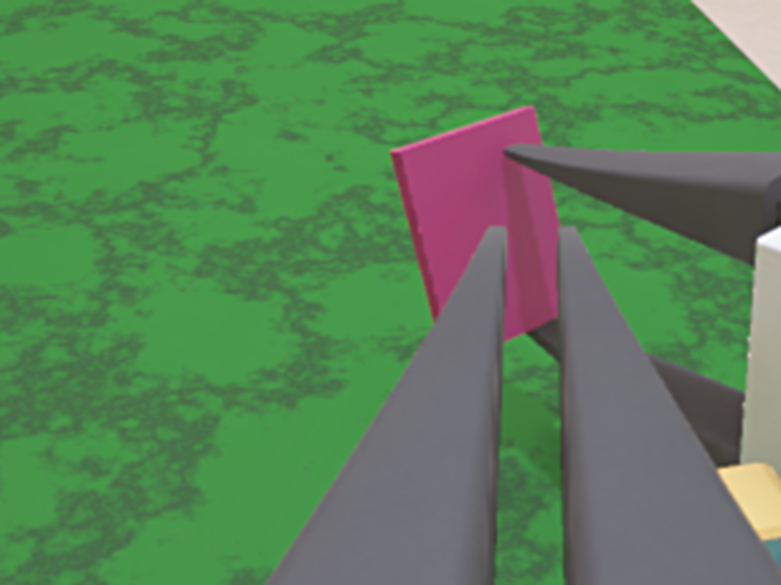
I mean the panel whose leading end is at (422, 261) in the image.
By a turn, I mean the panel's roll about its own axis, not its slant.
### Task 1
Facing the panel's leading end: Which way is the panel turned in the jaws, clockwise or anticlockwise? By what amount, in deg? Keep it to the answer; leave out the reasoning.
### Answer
Anticlockwise, 16°
